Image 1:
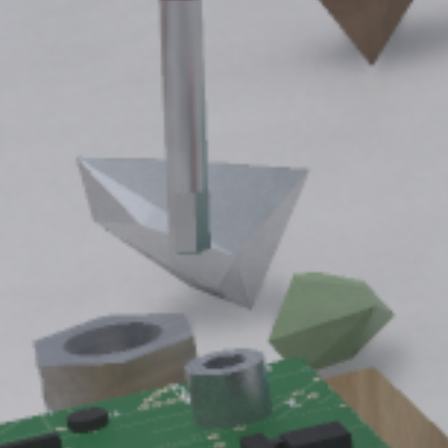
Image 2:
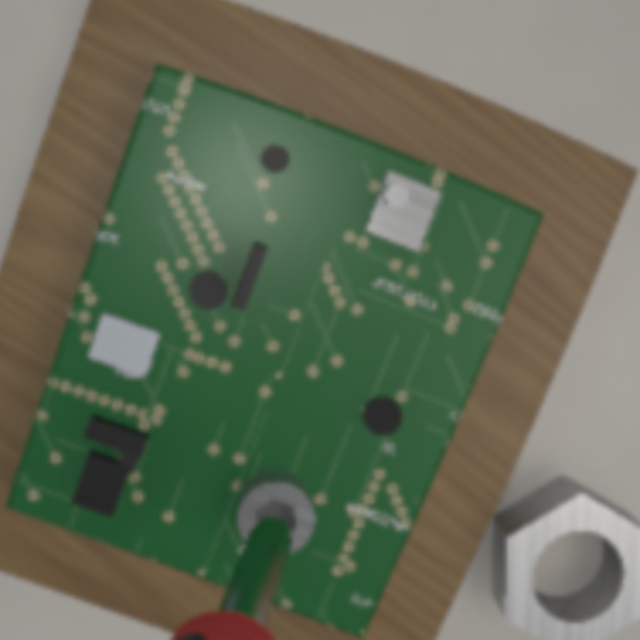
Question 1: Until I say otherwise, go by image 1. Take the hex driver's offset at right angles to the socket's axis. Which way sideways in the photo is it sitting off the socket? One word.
left
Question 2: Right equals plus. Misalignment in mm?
-2 mm
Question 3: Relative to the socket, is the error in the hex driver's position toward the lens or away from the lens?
Toward the lens
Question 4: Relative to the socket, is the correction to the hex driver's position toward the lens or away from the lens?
Away from the lens
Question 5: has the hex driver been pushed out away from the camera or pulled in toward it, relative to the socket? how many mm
pulled in toward the camera, 3 mm
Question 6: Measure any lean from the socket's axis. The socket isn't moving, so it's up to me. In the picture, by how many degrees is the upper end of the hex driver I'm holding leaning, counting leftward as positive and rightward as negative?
-7°
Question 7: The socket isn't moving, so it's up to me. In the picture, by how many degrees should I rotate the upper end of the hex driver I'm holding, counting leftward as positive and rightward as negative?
7°
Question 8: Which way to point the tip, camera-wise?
Toward the camera.
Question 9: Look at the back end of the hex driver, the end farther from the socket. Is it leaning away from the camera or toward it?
Toward it
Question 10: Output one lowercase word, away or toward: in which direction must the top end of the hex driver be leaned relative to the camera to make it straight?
away
